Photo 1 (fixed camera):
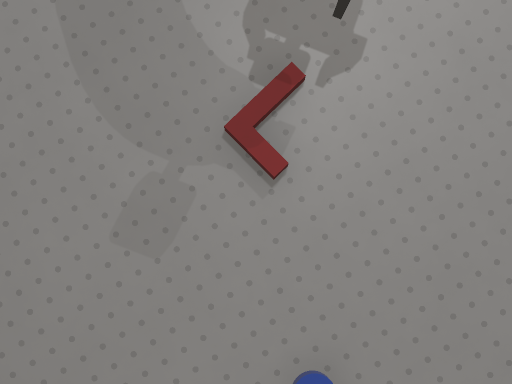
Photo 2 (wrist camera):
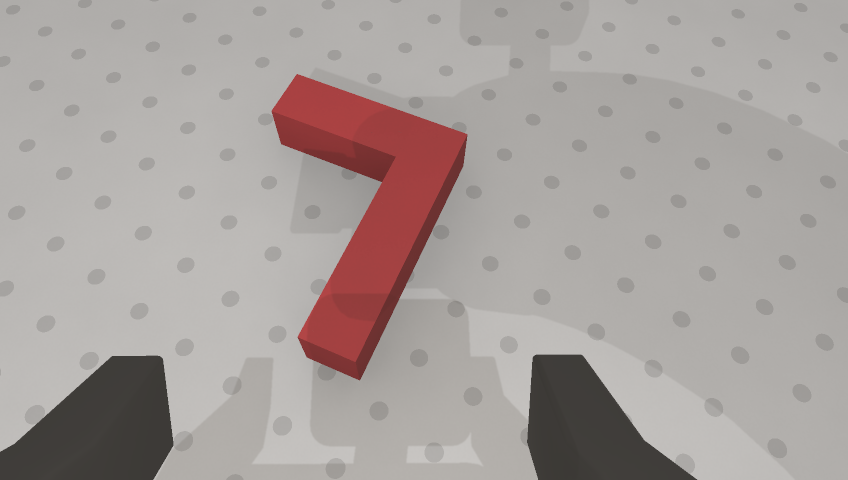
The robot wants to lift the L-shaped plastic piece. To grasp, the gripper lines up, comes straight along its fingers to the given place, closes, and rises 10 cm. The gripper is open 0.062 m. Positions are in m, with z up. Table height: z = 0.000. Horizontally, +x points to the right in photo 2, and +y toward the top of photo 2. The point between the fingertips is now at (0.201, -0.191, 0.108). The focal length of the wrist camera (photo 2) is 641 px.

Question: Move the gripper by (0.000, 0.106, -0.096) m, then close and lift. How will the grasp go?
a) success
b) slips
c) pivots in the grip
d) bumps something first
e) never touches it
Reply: a

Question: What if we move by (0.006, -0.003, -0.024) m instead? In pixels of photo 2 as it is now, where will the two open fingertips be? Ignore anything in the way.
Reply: (233, 445) and (539, 443)
